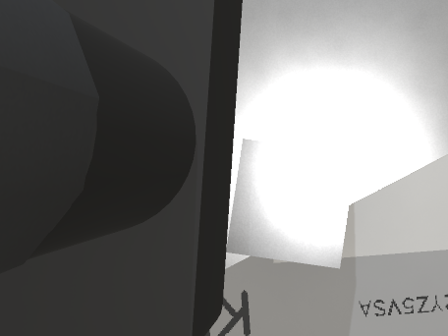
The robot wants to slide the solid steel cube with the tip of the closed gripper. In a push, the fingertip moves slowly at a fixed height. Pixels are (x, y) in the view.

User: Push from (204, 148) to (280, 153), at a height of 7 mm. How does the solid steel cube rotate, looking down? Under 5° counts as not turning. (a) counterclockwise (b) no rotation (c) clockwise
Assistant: c
